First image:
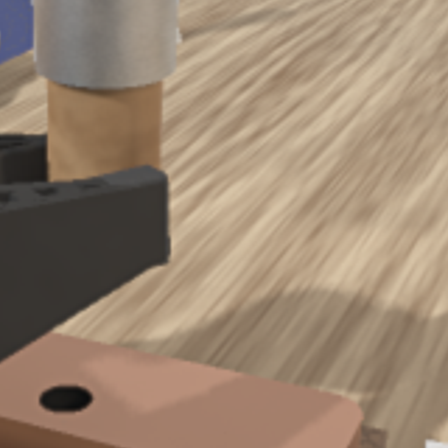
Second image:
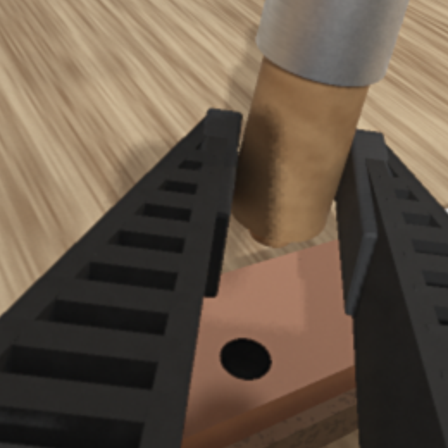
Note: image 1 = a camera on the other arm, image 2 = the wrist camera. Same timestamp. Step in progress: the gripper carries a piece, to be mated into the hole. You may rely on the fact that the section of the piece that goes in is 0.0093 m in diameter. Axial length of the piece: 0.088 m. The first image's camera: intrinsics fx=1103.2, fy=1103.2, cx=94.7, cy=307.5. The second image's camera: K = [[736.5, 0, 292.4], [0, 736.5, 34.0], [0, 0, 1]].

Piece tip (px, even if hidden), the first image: [103, 275]
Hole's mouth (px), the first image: [66, 398]
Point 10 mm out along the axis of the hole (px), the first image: [63, 353]
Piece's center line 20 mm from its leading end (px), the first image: [104, 175]
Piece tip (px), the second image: [270, 232]
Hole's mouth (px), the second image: [245, 358]
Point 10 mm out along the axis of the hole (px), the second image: [254, 320]
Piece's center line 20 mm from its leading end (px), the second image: [294, 147]
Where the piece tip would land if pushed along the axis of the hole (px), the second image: [249, 325]
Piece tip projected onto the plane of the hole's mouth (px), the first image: [106, 386]

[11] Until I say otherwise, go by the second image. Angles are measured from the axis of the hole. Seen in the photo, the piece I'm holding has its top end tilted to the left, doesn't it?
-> No

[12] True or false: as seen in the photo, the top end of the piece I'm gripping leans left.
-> False

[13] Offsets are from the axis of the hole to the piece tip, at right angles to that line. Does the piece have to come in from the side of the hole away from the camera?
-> Yes

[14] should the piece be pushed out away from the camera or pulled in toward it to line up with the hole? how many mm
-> pulled in toward the camera, 8.8 mm
